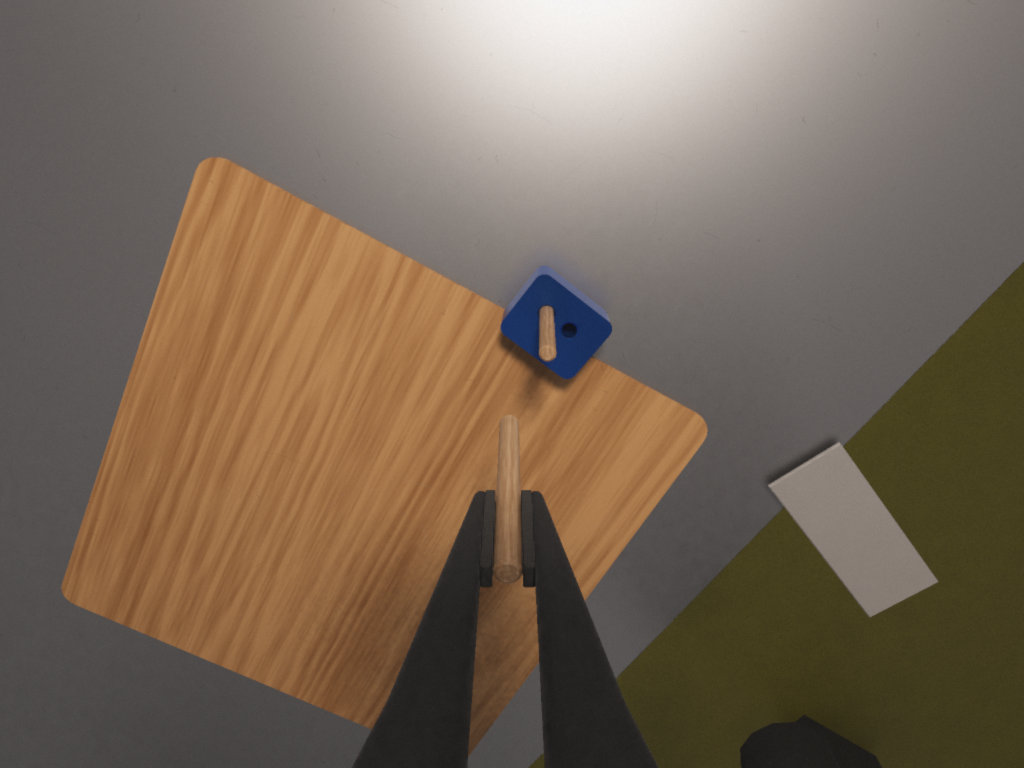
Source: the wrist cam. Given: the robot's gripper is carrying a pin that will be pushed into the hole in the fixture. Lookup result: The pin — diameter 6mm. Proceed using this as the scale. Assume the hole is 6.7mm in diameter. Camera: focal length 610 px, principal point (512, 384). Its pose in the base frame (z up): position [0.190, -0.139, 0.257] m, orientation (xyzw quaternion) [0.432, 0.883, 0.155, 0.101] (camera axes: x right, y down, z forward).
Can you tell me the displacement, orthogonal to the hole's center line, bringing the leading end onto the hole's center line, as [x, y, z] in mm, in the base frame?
[-17.9, 13.6, 0.0]
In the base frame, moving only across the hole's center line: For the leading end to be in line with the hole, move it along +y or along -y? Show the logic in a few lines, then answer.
Move right ≈ 21.9 mm, along [-0.63, 0.78, 0.00]
Move farther from the camera ≈ -5.3 mm, along [0.78, 0.63, 0.00]
y: 21.9 × 0.78 + -5.3 × 0.63 = 13.7 mm
Final answer: +y
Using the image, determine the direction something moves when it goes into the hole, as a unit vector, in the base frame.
[0.00, 0.00, -1.00]
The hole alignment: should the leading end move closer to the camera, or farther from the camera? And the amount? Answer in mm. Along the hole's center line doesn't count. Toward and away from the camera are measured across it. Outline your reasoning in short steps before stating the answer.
Leading end at (509, 422), hole at (569, 331)
Gap along the axis ≈ 81.4 mm
Pushed straight in, it lands at (518, 343)
Its miss has a component of 11.9 px farther from the camera
Scale that way ≈ 2.23 px/mm
Offset = 11.9 / 2.23 = 5.3 mm
Final answer: 5.3 mm closer
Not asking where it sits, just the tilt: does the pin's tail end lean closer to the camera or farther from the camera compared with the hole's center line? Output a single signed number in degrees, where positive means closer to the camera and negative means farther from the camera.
1
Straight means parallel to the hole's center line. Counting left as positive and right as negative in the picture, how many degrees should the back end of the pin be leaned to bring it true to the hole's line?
3°
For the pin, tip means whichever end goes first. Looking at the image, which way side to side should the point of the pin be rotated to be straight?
Right
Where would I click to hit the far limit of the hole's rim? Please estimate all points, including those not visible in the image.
(569, 338)
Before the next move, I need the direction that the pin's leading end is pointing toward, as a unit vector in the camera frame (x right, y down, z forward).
[0.00, -0.35, 0.94]
